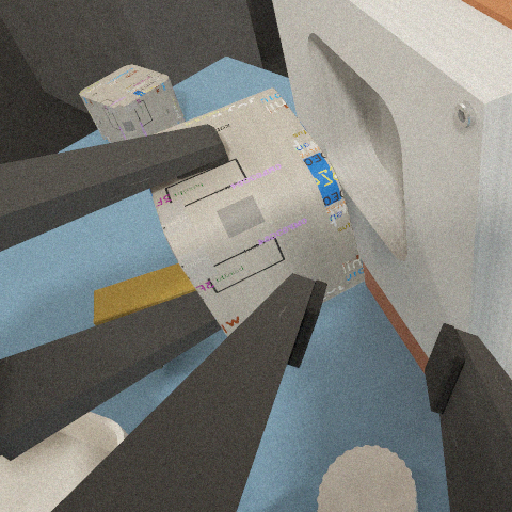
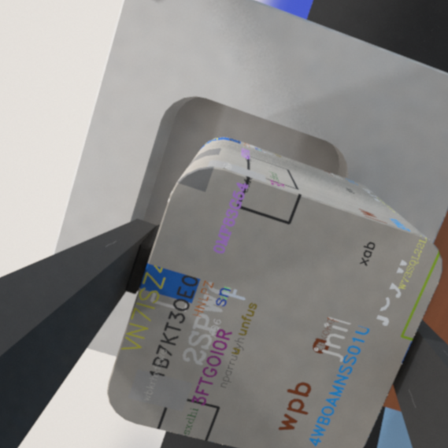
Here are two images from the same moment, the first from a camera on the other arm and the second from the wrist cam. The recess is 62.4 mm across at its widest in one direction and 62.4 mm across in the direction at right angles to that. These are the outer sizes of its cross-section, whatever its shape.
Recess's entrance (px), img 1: (356, 148)
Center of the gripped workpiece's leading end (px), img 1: (318, 185)
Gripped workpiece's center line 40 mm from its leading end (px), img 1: (203, 238)
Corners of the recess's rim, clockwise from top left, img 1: (303, 22), (399, 114), (408, 274), (329, 169)
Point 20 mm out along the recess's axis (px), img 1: (298, 170)
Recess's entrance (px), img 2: (235, 210)
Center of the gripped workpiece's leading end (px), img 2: (265, 246)
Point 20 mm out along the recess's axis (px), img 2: (228, 228)
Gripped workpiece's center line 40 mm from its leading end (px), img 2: (274, 317)
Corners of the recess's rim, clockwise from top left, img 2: (171, 85), (358, 152), (293, 321), (116, 266)
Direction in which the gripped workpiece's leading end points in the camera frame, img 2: [-0.09, -0.20, 0.98]
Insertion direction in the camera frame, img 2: [-0.02, -0.18, 0.98]
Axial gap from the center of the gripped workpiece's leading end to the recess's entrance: 13.5 mm
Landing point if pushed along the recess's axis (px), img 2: (266, 232)
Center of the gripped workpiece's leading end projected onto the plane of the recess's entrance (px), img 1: (354, 170)

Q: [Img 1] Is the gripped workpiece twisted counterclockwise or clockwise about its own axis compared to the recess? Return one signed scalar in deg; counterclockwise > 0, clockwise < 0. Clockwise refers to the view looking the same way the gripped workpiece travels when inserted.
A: -0.7

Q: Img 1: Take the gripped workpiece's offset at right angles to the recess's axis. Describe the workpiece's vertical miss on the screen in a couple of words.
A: Too far down

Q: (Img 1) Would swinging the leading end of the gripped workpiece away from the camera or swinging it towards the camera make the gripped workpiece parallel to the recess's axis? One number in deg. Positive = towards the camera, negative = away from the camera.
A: -2.7

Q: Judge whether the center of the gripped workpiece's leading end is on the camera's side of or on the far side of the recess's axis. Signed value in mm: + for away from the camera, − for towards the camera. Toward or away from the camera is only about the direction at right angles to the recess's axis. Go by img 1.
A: 10.7

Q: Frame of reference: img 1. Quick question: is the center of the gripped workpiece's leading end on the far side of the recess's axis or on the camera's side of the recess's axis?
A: Far side

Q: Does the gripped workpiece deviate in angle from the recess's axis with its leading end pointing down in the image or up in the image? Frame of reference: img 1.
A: Up
